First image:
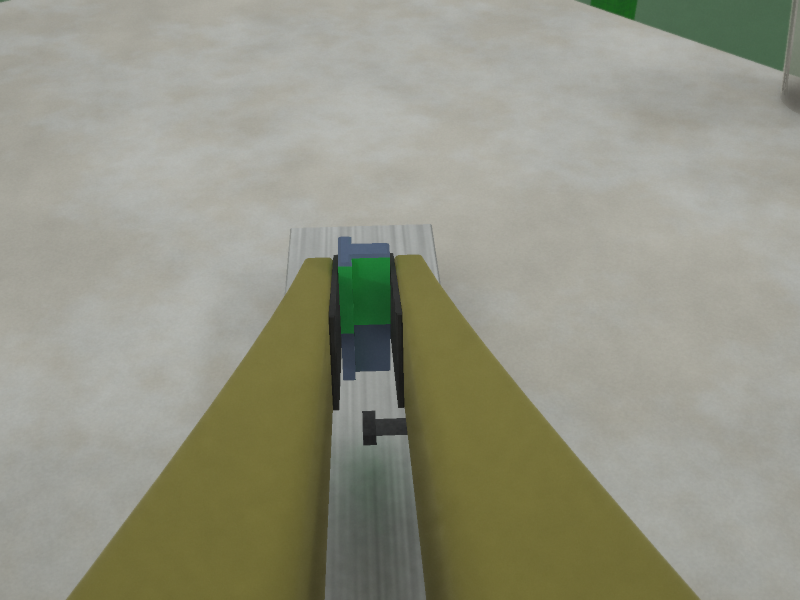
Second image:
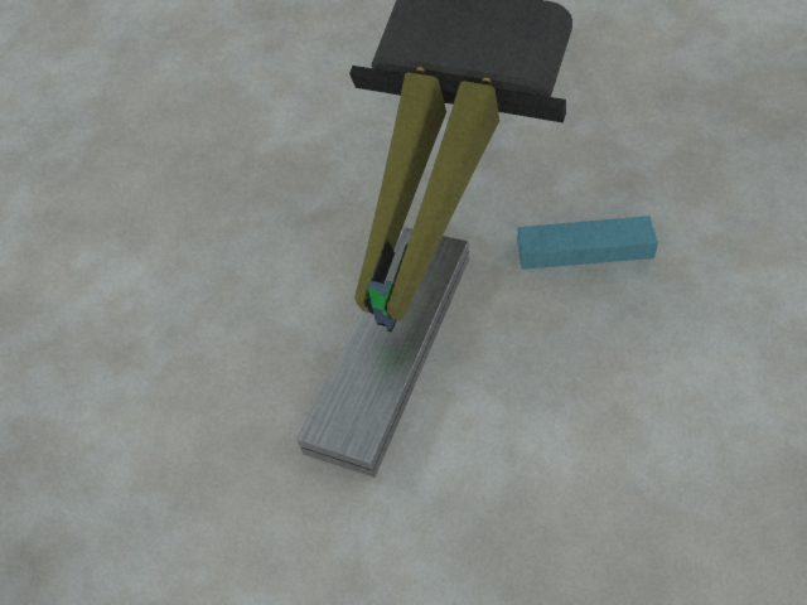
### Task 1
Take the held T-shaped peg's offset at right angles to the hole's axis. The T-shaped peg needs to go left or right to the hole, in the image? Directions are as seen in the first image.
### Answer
Right

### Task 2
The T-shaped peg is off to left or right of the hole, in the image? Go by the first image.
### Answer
Left

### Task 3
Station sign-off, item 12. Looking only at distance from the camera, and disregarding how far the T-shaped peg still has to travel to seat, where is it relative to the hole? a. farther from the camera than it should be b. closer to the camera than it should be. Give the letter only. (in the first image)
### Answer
a

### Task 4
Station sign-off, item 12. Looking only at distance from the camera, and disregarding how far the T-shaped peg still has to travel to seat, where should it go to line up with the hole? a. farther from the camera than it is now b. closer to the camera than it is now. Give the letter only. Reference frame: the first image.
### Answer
b

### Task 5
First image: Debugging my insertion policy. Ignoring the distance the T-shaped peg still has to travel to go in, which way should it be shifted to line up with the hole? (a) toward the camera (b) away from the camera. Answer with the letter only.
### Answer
a
